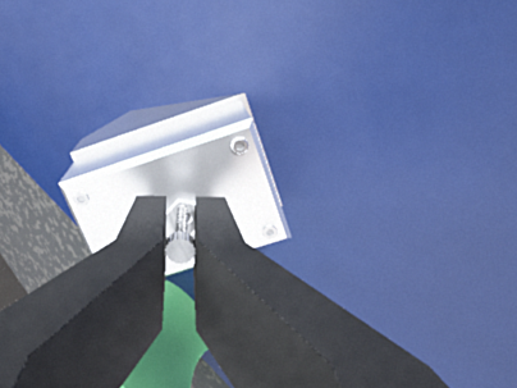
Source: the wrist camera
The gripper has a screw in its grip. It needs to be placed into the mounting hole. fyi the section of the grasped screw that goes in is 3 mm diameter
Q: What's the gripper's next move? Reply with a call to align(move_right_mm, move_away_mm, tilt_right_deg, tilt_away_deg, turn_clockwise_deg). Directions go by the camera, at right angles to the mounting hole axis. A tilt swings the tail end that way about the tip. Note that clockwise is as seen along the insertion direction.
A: align(0.6, 2.8, 2, -5, 0)
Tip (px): [182, 209]
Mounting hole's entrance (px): [184, 217]
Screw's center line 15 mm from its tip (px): [180, 245]
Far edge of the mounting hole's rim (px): [184, 223]
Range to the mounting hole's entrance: 11.2 cm
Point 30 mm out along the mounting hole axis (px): [185, 296]
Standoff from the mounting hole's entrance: 0.3 mm
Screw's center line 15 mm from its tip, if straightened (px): [182, 240]
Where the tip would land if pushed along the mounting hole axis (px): [182, 208]
